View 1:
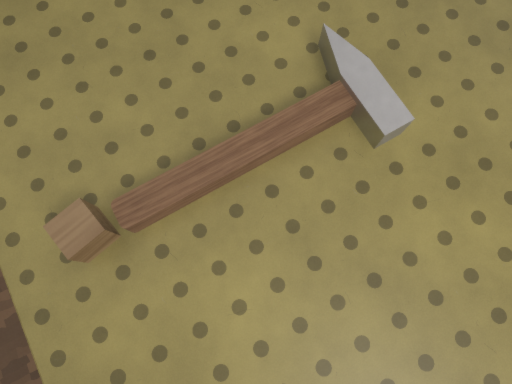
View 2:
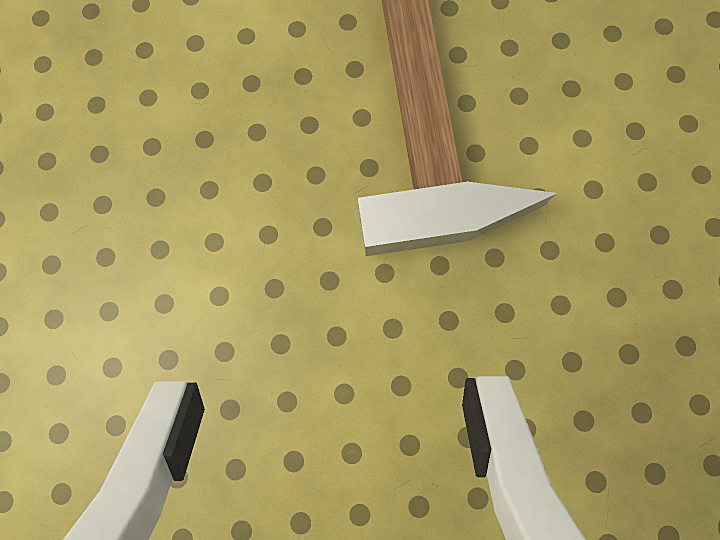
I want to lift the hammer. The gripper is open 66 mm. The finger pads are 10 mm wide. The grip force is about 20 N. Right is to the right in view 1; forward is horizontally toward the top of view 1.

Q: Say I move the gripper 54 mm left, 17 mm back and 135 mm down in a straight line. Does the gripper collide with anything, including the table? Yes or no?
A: No
